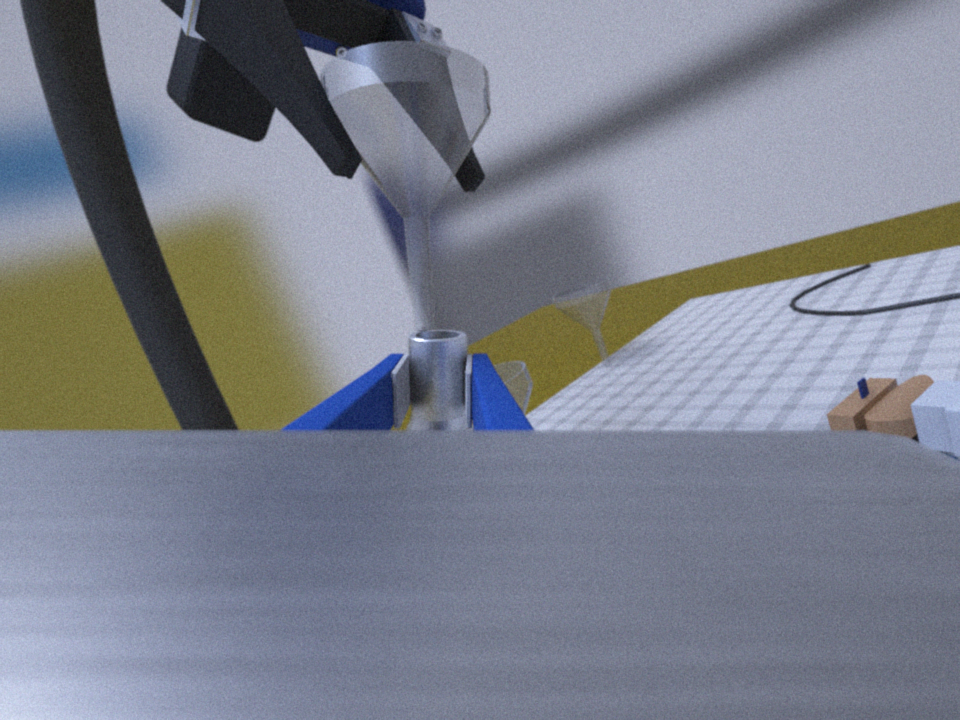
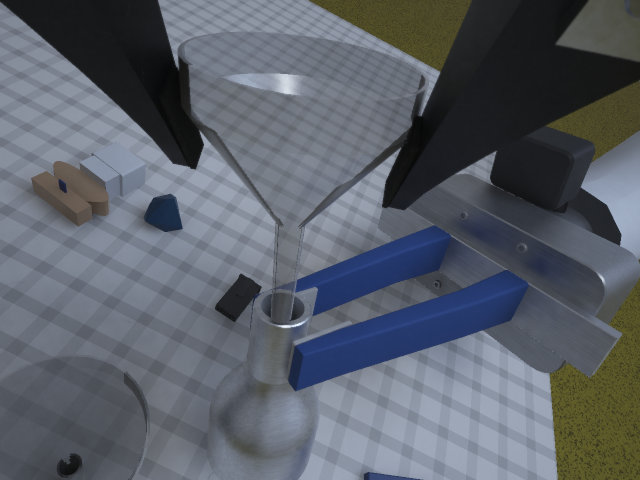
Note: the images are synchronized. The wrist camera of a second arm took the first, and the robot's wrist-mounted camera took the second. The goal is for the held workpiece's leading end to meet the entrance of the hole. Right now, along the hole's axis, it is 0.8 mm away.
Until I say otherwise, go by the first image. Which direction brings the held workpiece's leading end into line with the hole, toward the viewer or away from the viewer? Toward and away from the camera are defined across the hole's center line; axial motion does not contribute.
Toward
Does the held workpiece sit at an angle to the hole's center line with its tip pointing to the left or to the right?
Right
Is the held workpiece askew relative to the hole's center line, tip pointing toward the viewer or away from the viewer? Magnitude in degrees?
Toward, 6°
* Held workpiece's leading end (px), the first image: (424, 330)
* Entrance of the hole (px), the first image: (437, 334)
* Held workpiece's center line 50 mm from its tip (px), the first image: (413, 177)
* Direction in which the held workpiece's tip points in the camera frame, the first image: [0.06, 0.99, 0.14]
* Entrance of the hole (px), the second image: (282, 306)
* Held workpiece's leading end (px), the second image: (281, 316)
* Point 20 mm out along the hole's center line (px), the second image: (291, 256)
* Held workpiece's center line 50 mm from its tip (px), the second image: (294, 178)
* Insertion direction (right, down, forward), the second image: [-0.17, 0.85, 0.49]
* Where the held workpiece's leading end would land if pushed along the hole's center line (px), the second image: (280, 318)
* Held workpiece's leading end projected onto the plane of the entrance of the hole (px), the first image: (424, 332)
